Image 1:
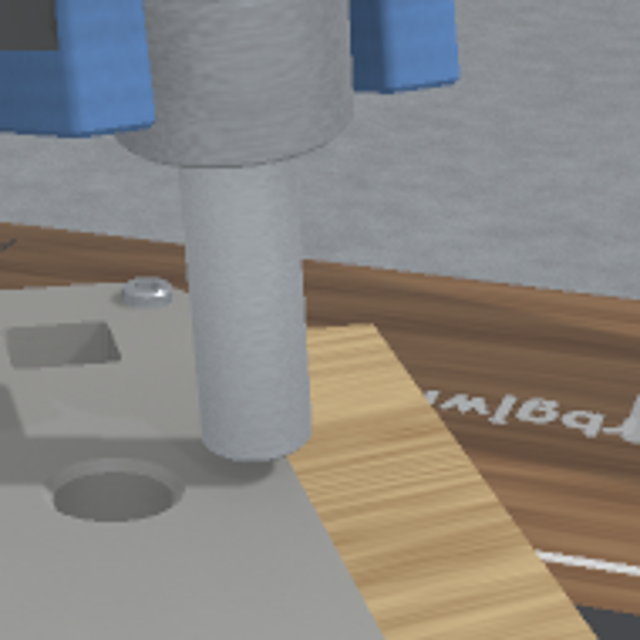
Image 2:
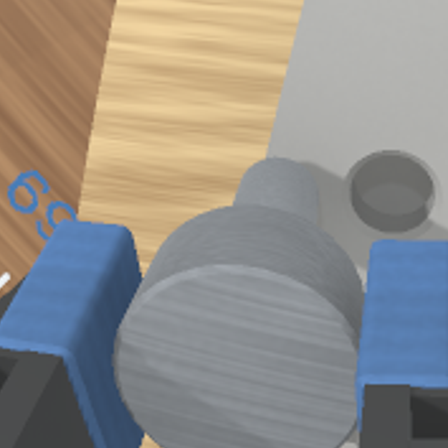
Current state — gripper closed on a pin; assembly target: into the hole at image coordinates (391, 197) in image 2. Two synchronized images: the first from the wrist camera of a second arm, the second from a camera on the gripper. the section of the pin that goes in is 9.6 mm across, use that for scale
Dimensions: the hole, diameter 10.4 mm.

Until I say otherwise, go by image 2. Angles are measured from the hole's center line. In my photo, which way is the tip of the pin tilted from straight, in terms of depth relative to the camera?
Away from the camera

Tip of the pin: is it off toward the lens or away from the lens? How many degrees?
Away from the lens, 3°

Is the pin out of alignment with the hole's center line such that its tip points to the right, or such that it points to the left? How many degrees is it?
5 deg left
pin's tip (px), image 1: (257, 438)
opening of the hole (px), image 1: (113, 489)
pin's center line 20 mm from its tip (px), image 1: (241, 226)
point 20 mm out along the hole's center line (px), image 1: (109, 269)
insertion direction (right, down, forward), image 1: [0.00, 0.91, 0.41]
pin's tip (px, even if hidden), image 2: (278, 193)
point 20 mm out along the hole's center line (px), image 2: (380, 271)
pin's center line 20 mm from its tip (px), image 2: (263, 262)
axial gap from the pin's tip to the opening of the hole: 2.5 mm
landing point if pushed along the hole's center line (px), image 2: (282, 186)
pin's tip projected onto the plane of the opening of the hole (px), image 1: (257, 463)
